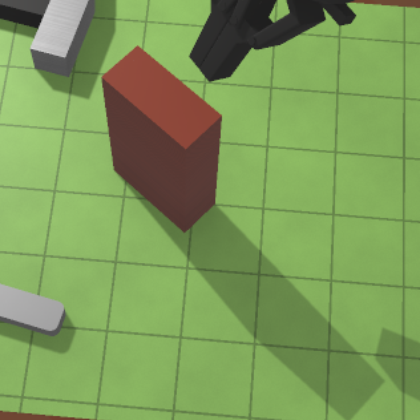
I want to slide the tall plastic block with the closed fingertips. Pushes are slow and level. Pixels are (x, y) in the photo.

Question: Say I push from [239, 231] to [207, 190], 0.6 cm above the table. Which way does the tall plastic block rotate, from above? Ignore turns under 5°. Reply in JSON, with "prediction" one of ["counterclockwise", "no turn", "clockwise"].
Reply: {"prediction": "counterclockwise"}
